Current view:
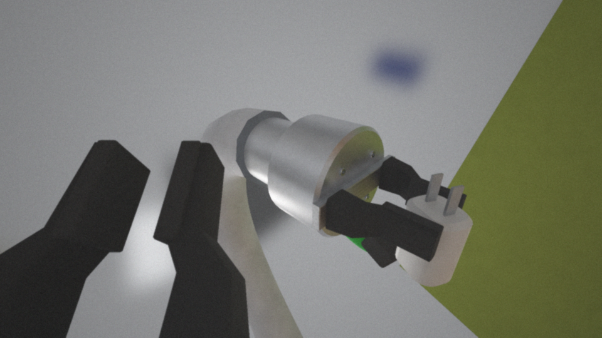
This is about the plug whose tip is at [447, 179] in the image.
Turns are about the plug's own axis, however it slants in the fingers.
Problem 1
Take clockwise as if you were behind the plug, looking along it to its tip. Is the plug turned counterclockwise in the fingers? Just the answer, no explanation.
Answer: Yes
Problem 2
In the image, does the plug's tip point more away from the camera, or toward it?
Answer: Toward
